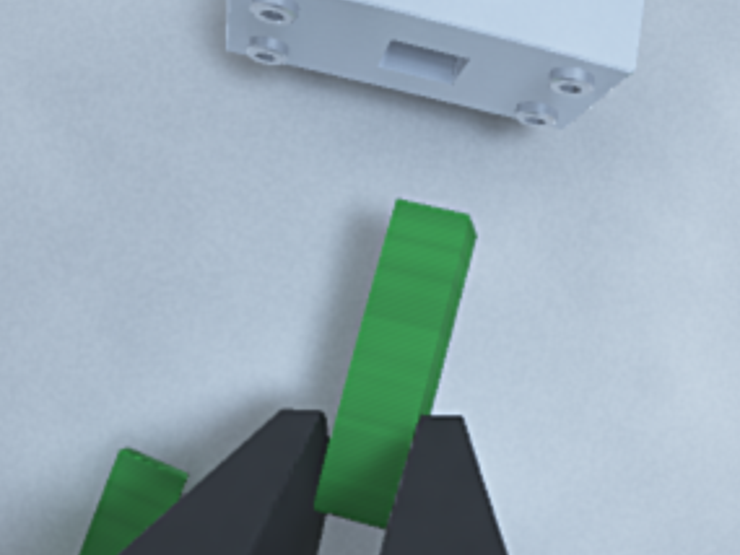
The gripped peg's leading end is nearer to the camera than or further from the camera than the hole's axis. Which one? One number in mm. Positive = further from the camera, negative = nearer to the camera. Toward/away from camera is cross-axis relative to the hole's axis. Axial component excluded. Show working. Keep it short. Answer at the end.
Tip at [438, 216], hole at [422, 62]
Gap along the axis ≈ 17.0 mm
Pushed straight in, it lands at [462, 82]
Its miss has a component of 11.8 px further from the camera
Scale that way ≈ 3.01 px/mm
Offset = 11.8 / 3.01 = 3.9 mm
Answer: 3.9
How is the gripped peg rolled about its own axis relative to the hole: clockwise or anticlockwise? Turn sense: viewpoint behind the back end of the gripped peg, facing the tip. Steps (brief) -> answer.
Across its tip, its midline runs from [402, 208] to [474, 224]
Matched to the hole, that would run from [402, 205] to [473, 227]
So it's rolled about 20° anticlockwise
Answer: Anticlockwise
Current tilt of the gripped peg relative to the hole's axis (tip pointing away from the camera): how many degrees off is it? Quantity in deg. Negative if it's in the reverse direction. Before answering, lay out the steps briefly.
If it were straight, the gripped peg would be seen about 77° from end-on
It's seen about 76° from end-on
Its back end leans 77 - 76 = 1° nearer to the camera, so its tip points further from the camera
Answer: 1
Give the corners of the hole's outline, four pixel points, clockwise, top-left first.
[390, 39], [470, 59], [452, 84], [377, 66]
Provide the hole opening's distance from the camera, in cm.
12.0 cm
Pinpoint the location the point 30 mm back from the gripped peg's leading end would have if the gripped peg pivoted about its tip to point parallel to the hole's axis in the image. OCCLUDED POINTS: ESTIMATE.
[395, 471]
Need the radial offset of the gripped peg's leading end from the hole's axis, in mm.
6.5 mm
